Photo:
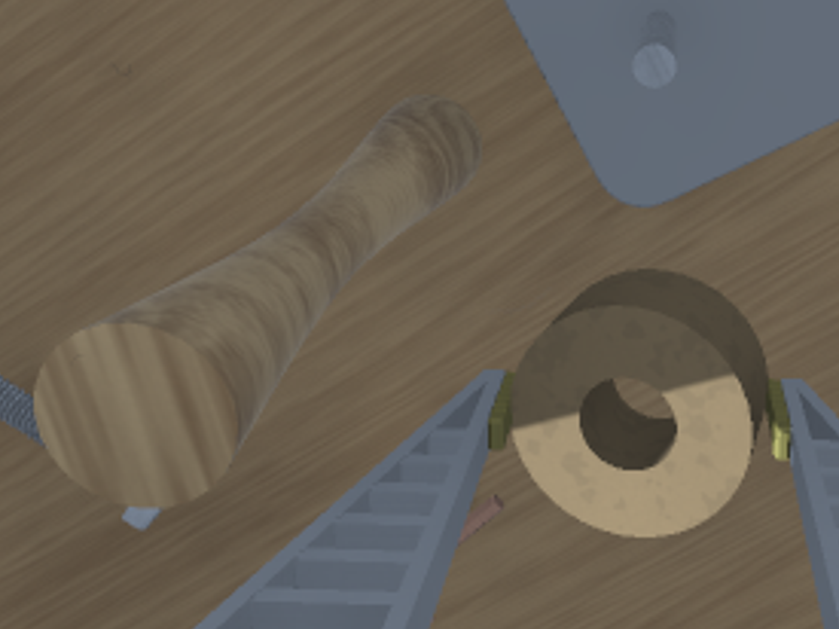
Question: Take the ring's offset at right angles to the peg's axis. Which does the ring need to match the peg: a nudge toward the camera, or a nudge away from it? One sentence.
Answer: It needs a nudge toward the camera.
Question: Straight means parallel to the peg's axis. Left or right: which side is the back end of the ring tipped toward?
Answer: Left
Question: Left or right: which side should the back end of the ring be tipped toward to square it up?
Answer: Right
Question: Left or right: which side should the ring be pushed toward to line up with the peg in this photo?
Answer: left
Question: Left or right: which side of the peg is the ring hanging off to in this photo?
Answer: right
